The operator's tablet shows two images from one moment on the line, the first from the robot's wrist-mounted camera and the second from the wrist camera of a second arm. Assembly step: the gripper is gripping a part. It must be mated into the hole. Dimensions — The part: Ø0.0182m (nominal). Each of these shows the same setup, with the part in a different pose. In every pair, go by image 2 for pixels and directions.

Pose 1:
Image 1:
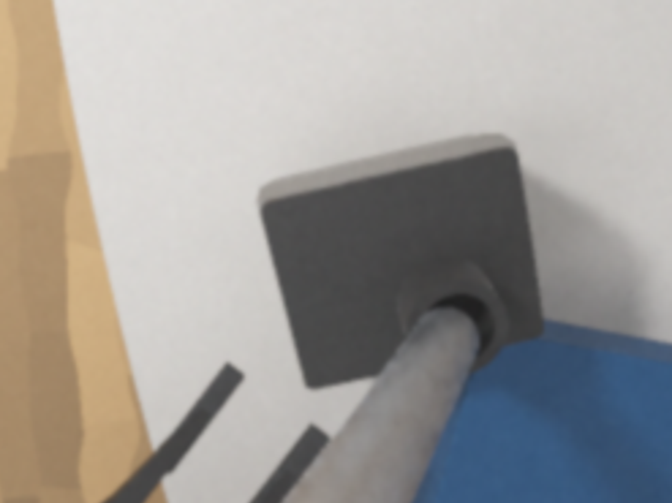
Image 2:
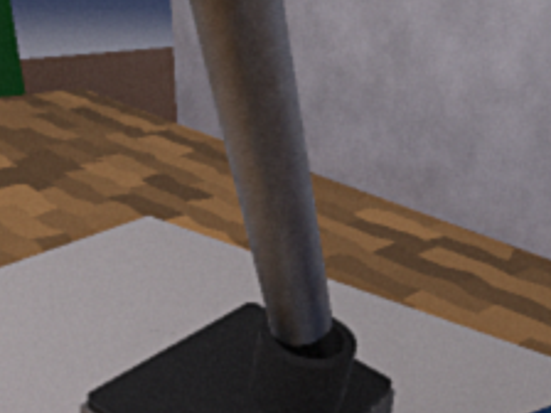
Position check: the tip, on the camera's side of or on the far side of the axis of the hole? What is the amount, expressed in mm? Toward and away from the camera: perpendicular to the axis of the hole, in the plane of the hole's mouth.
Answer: Camera's side, 3.6 mm
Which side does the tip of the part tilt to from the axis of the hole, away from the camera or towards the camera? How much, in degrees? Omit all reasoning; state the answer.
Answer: Away, 12 degrees
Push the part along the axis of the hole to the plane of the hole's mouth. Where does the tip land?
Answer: [297, 341]

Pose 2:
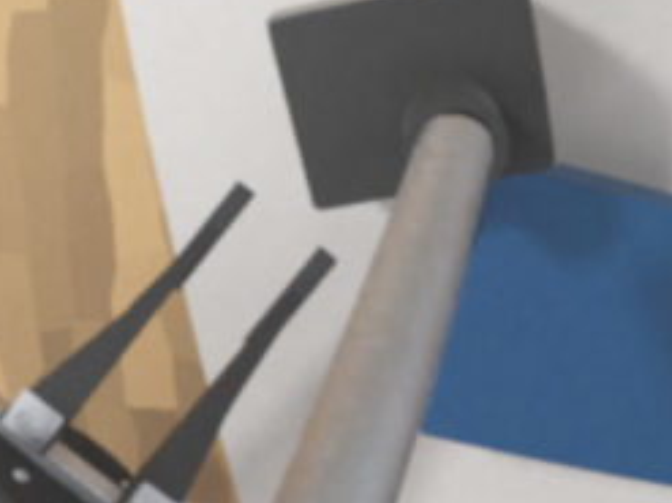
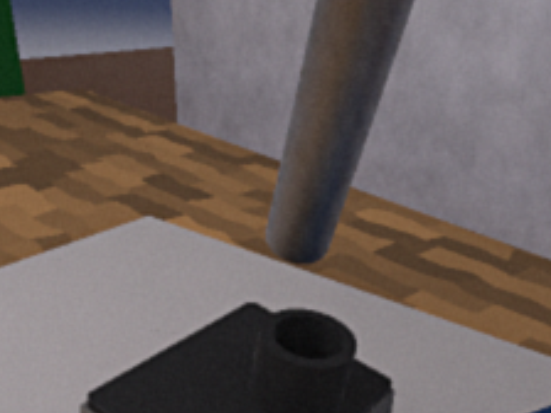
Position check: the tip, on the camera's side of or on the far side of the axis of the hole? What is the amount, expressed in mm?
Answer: Far side, 4.2 mm
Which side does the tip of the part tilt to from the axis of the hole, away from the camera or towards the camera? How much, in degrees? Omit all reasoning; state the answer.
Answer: Away, 21 degrees
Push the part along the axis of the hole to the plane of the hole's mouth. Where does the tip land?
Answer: [281, 322]

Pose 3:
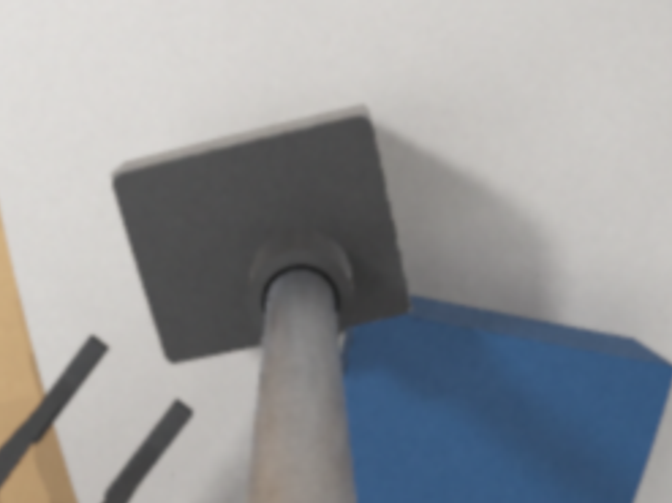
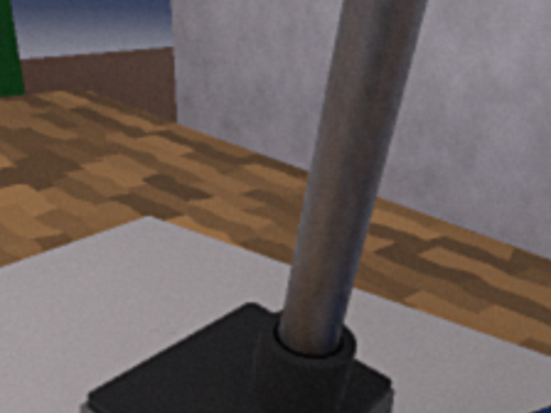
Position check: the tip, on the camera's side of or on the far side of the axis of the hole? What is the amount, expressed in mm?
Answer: 0.0 mm
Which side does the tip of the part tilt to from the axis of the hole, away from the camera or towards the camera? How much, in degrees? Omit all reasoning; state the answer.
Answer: 0 degrees
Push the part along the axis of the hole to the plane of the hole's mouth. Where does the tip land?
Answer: [308, 336]
